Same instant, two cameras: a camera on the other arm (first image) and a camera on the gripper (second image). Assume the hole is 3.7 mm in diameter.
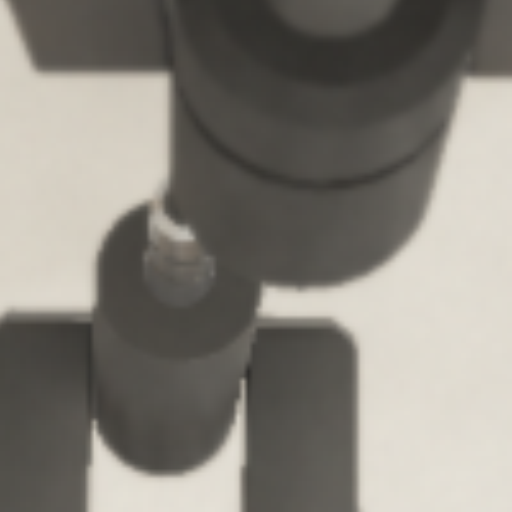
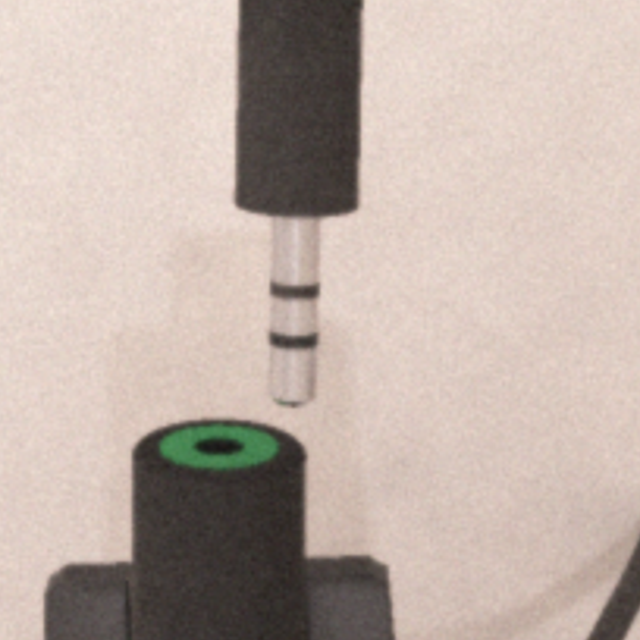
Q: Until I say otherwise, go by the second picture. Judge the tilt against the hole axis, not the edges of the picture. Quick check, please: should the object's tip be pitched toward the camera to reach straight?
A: No
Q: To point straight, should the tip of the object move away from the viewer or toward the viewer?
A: away
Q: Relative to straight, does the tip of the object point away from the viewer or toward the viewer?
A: toward
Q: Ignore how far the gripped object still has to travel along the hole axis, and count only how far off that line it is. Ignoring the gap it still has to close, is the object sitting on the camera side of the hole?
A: Yes
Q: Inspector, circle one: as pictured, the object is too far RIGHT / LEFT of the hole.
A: Right
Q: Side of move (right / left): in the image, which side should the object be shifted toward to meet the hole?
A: Left
